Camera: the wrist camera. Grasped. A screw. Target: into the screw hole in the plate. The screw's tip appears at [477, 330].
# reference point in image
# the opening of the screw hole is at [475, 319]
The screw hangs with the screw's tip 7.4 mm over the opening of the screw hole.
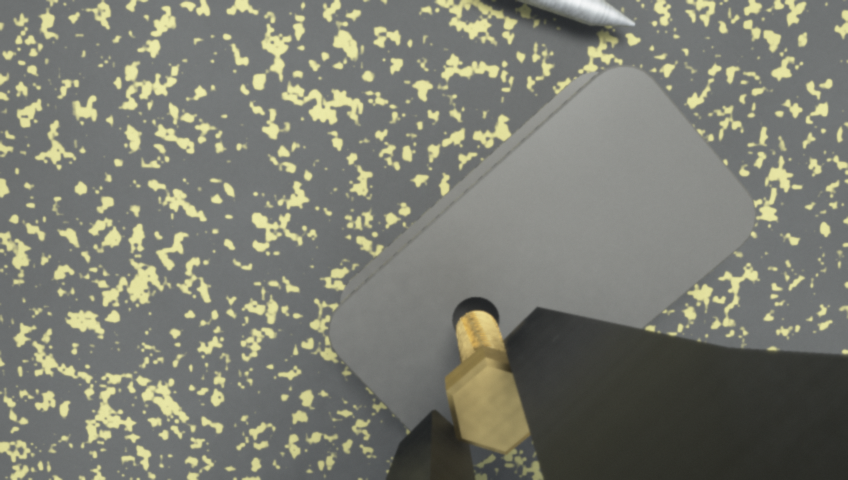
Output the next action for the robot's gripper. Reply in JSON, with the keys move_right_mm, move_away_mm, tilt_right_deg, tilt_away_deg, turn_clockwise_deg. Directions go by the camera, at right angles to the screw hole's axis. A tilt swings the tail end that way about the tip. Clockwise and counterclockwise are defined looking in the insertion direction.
{"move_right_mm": 0.2, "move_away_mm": 0.2, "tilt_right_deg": 0, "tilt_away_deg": 0, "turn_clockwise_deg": 0}
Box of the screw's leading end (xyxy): [456, 310, 497, 349]
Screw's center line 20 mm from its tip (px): [486, 367]
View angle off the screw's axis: 17°
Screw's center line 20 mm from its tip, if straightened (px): [486, 367]
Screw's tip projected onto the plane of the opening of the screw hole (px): [474, 319]
